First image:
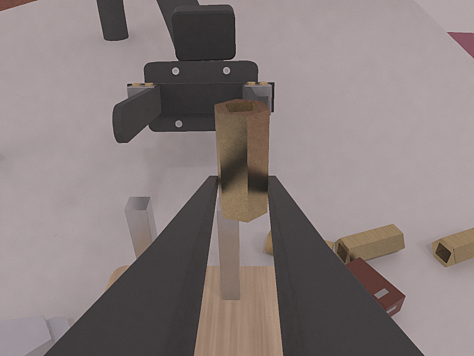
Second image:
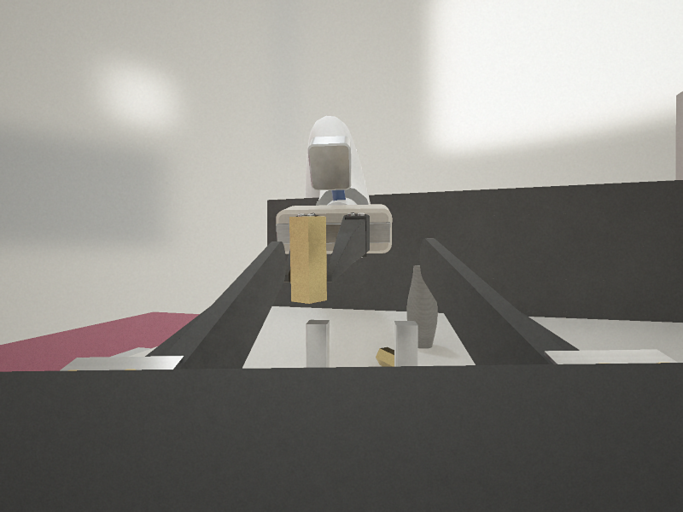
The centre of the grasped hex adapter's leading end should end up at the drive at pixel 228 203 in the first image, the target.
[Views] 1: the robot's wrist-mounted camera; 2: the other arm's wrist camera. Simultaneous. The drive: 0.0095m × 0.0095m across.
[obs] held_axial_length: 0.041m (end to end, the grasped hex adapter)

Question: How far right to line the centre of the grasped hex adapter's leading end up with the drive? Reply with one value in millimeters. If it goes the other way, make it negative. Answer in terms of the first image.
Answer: -6.0
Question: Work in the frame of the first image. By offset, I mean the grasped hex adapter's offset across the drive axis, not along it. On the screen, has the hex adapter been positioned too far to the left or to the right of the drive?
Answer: It has been positioned too far to the right.
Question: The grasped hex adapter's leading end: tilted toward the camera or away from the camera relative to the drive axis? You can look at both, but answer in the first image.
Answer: toward
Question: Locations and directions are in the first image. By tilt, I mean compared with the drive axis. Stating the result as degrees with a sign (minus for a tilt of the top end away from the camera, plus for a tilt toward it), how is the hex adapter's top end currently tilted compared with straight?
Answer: -7°
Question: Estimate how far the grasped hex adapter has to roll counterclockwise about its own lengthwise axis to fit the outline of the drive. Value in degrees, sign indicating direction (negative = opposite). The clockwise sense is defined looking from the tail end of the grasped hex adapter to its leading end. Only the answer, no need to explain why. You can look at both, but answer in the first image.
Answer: -11
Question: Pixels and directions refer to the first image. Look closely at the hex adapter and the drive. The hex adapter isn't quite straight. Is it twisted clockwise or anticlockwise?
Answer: anticlockwise
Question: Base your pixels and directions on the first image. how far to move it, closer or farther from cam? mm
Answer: farther, 14.1 mm
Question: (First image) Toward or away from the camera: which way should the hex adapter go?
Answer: Away from the camera
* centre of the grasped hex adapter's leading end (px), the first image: [242, 208]
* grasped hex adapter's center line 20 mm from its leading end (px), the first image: [242, 162]
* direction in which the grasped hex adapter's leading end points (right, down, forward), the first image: [0.02, 0.88, 0.47]
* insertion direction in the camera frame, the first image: [0.01, 0.82, 0.58]
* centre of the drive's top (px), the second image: [318, 321]
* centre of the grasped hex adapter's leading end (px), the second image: [308, 298]
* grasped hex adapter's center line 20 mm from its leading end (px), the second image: [308, 258]
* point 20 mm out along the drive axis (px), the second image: [317, 278]
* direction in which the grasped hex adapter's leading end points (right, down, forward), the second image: [0.00, 0.99, 0.13]
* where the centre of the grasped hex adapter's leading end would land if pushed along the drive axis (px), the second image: [309, 315]
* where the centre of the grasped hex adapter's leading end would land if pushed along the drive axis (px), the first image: [242, 225]
